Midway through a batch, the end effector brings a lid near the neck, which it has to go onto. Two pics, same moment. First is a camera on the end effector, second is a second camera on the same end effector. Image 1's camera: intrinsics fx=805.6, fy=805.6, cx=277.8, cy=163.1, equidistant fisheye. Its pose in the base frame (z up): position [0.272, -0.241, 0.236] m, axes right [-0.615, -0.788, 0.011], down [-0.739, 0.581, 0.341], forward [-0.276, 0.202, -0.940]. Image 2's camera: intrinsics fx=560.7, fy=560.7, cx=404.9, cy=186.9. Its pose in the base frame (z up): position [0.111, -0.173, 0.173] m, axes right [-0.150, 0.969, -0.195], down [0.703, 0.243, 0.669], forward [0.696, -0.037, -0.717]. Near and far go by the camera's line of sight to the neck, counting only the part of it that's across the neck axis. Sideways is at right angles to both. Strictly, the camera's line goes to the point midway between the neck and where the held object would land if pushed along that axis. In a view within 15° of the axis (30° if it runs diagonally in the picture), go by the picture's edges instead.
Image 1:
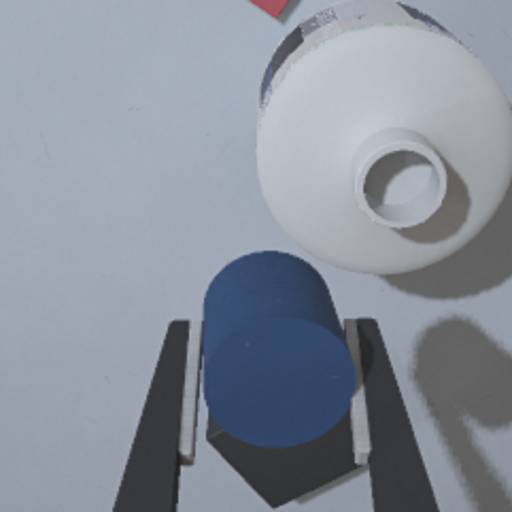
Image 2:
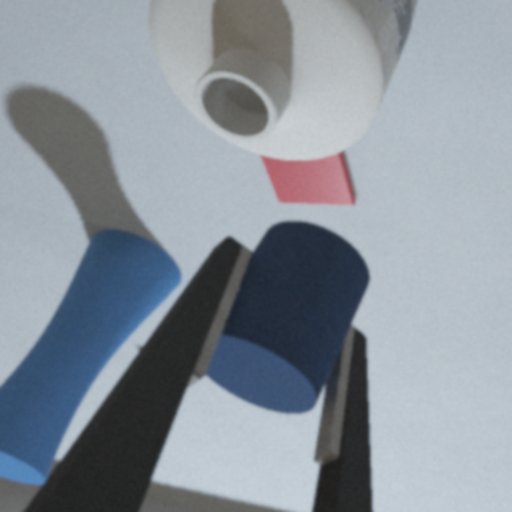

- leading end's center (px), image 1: (267, 309)
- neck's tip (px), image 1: (401, 186)
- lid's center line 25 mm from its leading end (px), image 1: (278, 375)
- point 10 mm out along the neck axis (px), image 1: (408, 203)
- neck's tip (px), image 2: (235, 108)
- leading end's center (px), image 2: (316, 261)
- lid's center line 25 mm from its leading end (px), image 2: (261, 361)
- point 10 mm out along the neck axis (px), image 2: (217, 132)
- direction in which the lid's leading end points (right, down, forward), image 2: [0.29, -0.65, 0.70]
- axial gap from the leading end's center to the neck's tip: 33 mm
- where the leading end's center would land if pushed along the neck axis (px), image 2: (355, 164)
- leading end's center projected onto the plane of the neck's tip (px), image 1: (267, 238)
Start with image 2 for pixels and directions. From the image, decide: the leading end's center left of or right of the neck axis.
right
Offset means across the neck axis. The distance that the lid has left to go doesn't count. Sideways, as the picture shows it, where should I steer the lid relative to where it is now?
Further left
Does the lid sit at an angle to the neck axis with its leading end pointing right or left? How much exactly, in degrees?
right, 5 deg
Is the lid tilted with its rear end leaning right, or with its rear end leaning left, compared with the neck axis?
left
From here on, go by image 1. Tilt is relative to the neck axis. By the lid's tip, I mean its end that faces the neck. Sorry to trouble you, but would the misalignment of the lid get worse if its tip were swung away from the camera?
Yes
